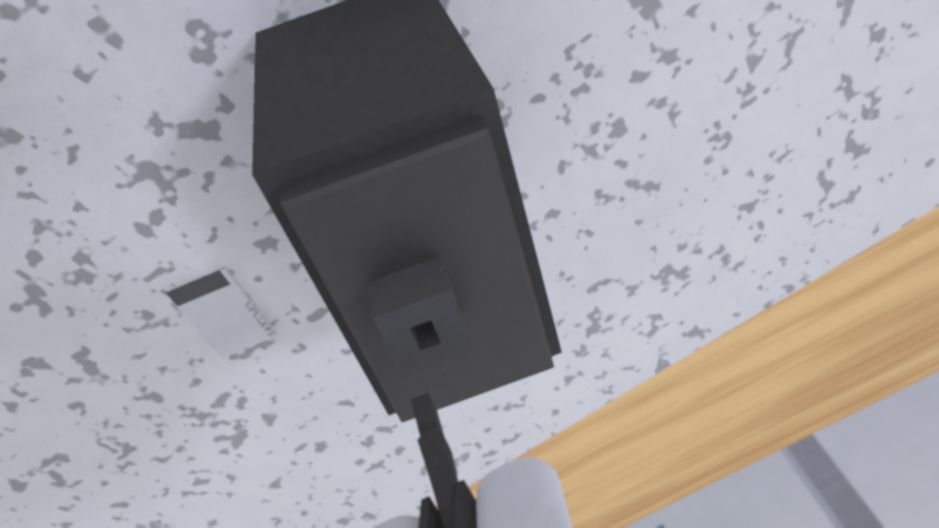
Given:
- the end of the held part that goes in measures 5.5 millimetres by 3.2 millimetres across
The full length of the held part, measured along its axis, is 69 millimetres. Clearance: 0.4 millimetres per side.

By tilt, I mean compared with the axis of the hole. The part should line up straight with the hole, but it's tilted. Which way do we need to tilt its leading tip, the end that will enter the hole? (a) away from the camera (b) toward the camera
a
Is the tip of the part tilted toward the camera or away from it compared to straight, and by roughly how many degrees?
Toward the camera, 4°
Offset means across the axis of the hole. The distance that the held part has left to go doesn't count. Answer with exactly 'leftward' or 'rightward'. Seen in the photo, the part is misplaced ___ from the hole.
leftward
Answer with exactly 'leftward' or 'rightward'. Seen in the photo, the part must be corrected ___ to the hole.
rightward
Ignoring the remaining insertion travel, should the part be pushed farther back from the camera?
No.
